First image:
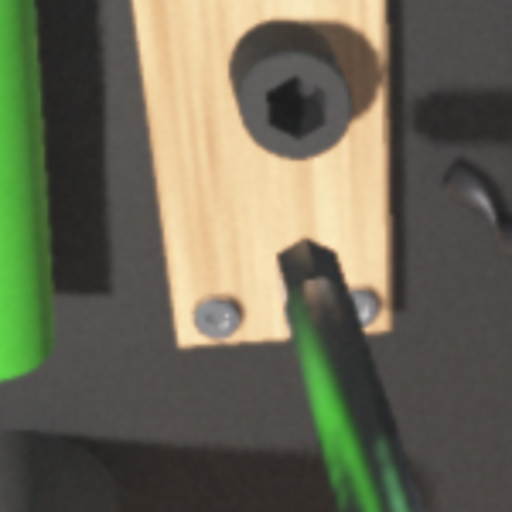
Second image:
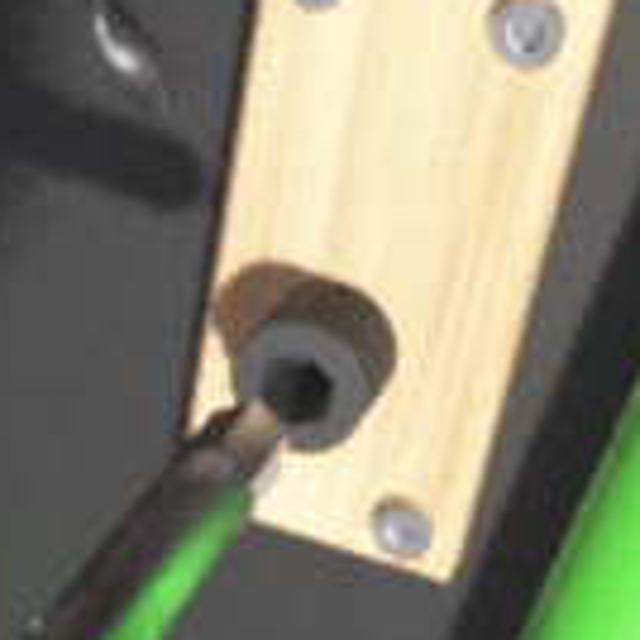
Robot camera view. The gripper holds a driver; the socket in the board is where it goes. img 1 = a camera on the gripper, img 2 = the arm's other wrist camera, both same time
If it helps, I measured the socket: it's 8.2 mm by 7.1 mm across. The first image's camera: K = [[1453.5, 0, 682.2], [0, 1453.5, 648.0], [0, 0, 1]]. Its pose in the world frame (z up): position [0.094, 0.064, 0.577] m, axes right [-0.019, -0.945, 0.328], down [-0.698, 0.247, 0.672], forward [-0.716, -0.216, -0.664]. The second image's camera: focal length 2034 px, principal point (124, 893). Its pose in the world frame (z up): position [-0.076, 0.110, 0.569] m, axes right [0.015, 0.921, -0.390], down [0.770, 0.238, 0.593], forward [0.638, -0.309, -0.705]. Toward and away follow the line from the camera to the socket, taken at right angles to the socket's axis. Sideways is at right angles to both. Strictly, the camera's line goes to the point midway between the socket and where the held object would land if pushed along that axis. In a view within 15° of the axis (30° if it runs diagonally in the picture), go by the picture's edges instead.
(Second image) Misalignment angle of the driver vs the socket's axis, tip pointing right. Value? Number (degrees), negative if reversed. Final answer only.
0

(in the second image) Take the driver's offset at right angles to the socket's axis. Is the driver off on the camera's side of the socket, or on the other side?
the camera's side

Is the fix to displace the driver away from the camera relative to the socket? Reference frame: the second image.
Yes

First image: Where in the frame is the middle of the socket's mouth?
(296, 108)

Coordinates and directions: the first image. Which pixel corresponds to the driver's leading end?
(306, 266)

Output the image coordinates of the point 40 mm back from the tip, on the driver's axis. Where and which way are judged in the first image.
(368, 469)

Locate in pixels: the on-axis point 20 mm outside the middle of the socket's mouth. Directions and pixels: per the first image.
(323, 181)

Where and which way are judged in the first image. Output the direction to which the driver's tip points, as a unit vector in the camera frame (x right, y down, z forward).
[-0.32, -0.67, 0.66]

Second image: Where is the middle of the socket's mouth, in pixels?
(295, 390)

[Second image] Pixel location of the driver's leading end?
(249, 440)

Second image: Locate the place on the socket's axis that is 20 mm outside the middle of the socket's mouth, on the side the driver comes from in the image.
(222, 483)

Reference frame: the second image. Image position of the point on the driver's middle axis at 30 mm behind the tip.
(111, 616)

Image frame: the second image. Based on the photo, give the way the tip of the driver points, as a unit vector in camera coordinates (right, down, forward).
[0.39, -0.59, 0.71]

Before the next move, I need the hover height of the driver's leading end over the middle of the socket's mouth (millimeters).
24.8 mm

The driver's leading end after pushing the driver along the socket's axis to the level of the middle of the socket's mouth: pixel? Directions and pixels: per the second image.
(341, 324)

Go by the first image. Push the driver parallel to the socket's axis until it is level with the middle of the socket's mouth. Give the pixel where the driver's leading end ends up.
(276, 169)

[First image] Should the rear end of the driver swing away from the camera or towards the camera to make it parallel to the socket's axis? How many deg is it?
0 degrees
